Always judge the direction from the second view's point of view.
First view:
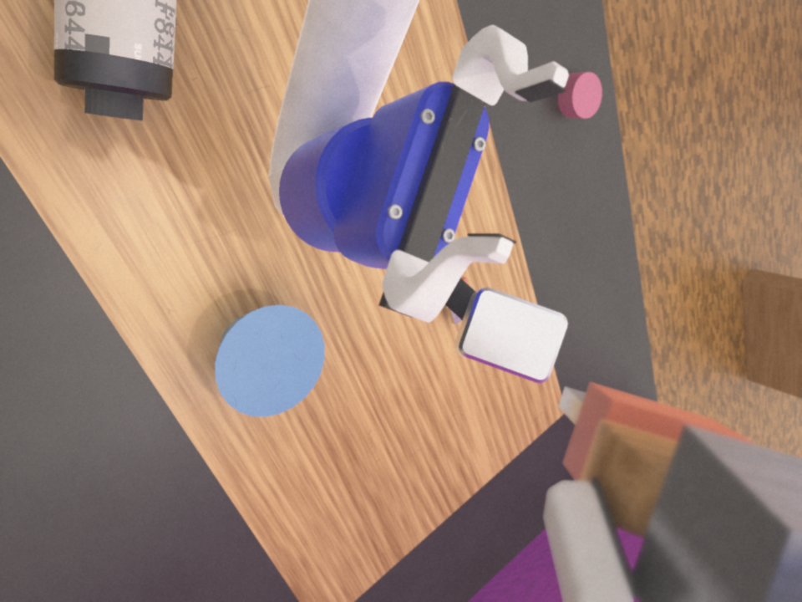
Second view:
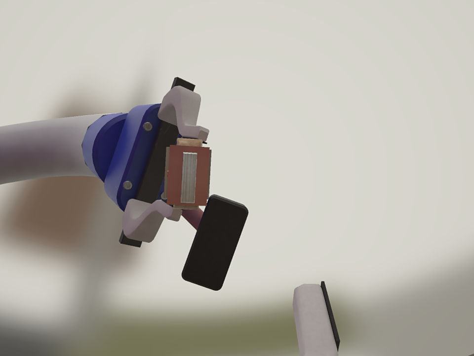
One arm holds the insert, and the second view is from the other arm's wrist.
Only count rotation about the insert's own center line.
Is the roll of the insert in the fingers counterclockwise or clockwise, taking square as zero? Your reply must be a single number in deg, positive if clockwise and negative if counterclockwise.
-15.6
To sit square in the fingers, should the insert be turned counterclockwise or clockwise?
clockwise
